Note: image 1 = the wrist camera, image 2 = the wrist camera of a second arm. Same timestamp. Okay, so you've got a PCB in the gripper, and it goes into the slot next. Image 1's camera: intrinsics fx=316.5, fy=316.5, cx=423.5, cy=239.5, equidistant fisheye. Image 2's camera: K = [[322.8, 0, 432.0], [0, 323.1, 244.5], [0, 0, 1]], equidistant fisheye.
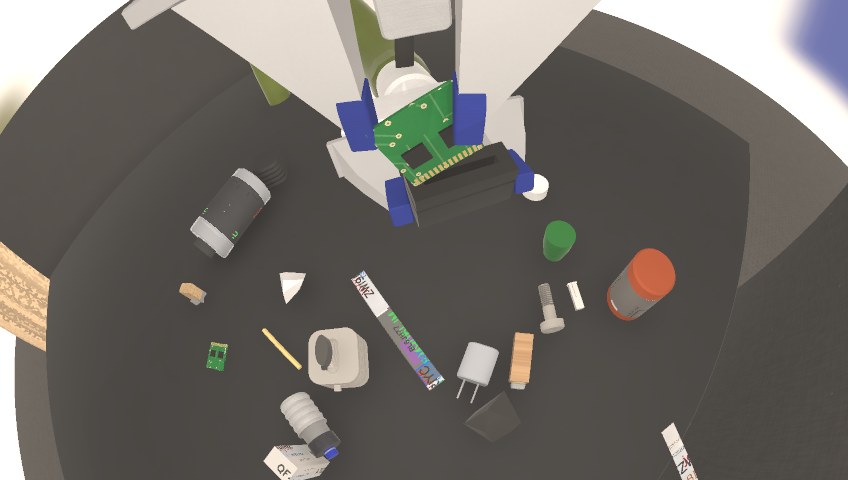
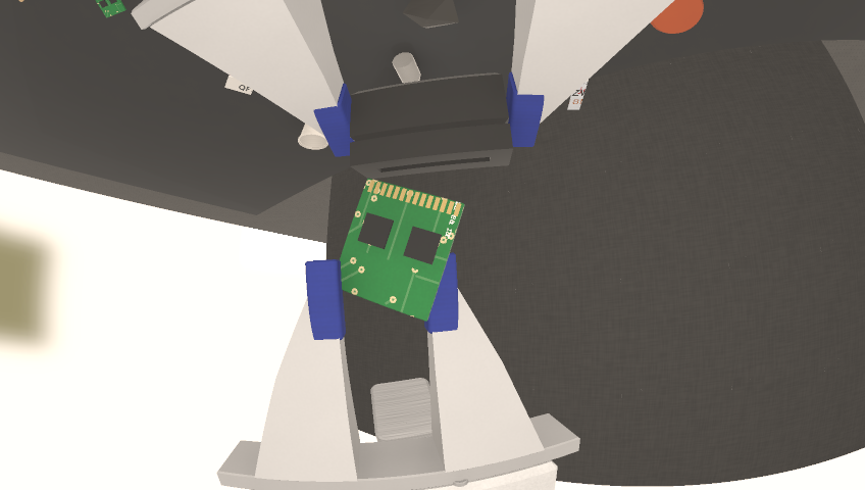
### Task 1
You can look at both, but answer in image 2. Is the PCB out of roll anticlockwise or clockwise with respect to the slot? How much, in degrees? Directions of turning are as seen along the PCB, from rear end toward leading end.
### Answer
1° anticlockwise
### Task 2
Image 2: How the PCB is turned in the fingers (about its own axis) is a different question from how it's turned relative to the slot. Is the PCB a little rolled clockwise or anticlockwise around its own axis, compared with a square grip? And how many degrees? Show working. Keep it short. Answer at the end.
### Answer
Across its leading end, its midline runs from (368, 178) to (464, 204)
Square in the fingers, that would run from (365, 173) to (462, 207)
So it's rolled about 20° anticlockwise
So: 20° anticlockwise
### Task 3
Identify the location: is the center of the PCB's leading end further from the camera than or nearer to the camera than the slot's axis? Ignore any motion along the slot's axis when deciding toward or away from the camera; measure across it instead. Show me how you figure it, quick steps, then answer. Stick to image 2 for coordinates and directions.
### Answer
Image 2: leading end at (414, 190), slot at (433, 164)
Image 1: leading end at (448, 165), slot at (461, 169)
Let g be the gap along the axis, d the offset away from image 2's camera, and s the offset to the right in image 2
s ≈ -5.6 mm
In image 2 it looks 7.0 mm out along the axis: 0.96 g + 0.29 d + 0.01 s = 7.0
In image 1 it looks 1.0 mm out along the axis: 0.6 g - 0.77 d + 0.23 s = 1.0
Solving: g = 6.7 mm, d = 2.2 mm
So: Further
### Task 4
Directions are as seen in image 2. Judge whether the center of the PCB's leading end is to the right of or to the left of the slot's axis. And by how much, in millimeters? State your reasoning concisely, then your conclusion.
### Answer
Leading end at (414, 190), slot at (433, 164)
Gap along the axis ≈ 6.7 mm
Pushed straight in, it lands at (413, 167)
Its miss has a component of 19.8 px to the left
Scale that way ≈ 3.56 px/mm
Offset = 19.8 / 3.56 = 5.6 mm
So: 5.6 mm left
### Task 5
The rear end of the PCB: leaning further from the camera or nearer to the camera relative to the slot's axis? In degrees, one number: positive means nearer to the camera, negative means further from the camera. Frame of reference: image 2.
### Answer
1
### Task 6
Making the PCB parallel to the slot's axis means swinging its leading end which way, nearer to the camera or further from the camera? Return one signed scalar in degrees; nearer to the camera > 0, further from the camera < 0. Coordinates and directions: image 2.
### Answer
1
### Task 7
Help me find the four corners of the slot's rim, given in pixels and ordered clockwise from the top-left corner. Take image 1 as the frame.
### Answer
(421, 177), (495, 154), (499, 161), (424, 185)
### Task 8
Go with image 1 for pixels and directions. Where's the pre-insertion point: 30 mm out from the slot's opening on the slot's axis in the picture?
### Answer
(465, 112)
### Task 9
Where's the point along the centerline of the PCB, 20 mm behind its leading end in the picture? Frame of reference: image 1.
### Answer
(426, 132)
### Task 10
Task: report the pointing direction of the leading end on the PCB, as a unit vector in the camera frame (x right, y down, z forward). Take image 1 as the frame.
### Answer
[0.42, 0.33, 0.85]
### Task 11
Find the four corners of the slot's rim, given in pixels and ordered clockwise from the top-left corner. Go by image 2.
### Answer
(376, 169), (489, 157), (489, 161), (381, 172)
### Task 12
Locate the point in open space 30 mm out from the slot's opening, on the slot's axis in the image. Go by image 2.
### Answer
(440, 272)
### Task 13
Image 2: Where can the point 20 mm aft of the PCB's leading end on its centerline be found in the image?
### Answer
(391, 258)
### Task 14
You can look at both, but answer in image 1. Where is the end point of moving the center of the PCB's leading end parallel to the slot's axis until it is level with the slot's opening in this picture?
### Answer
(448, 176)
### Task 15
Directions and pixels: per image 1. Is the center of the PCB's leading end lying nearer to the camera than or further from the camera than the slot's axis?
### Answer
Nearer
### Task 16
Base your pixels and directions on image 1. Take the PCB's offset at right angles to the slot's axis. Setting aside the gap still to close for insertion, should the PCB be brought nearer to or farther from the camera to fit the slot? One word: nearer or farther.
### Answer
farther
